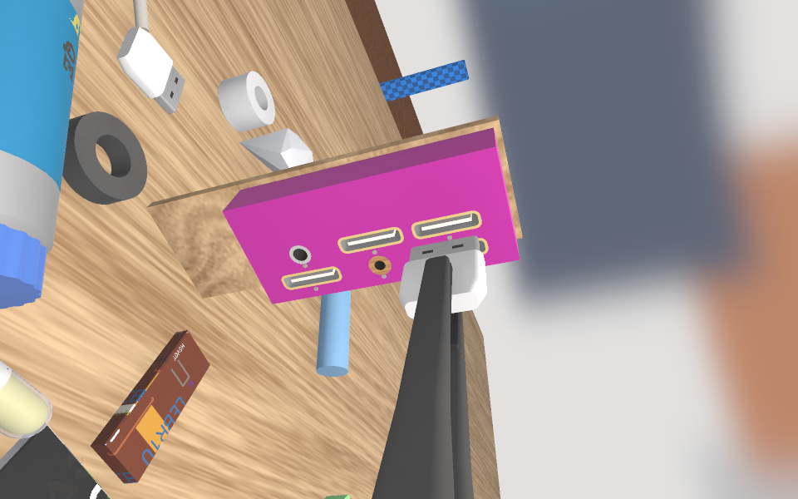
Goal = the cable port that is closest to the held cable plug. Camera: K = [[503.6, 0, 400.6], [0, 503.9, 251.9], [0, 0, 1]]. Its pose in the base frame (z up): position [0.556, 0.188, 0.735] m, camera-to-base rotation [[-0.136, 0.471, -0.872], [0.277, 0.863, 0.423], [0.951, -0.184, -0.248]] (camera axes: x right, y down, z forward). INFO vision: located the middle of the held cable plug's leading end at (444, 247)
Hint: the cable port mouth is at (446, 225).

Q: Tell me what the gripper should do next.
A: It's lined up and straight, so slide it straight in.
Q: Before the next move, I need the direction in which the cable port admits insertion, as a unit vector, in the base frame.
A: [-1.00, -0.09, 0.00]
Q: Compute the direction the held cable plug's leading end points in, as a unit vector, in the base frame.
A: [-1.00, -0.08, -0.01]
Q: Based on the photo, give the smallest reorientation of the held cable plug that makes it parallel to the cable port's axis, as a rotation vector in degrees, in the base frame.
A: [0, 1, 0]
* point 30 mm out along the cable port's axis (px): (442, 269)
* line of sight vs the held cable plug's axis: 32°
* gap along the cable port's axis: 16 mm
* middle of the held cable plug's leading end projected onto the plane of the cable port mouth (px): (446, 225)
